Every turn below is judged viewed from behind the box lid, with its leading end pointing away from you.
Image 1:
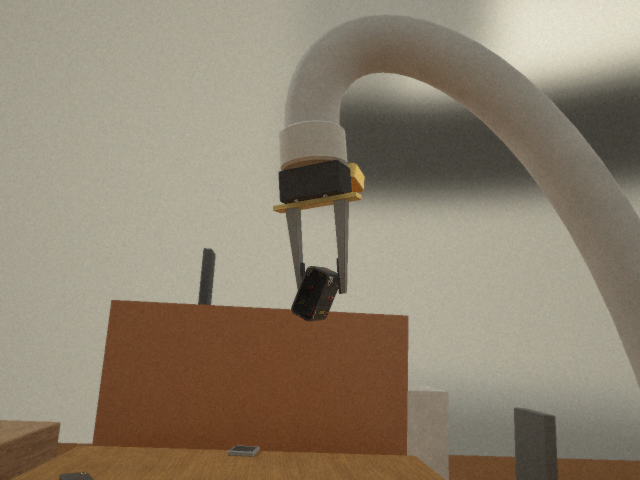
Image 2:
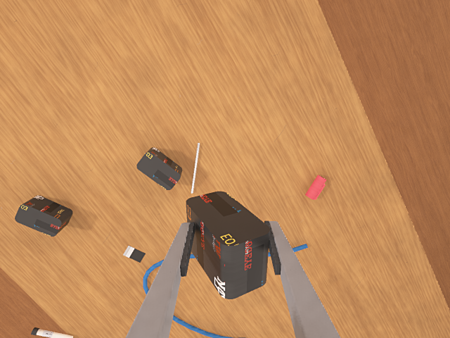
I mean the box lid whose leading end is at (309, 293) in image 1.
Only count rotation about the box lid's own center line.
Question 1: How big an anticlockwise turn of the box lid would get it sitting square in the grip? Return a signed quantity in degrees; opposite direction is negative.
-29
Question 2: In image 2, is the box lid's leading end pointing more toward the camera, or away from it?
away
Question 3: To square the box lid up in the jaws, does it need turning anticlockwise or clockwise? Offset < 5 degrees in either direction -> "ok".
clockwise
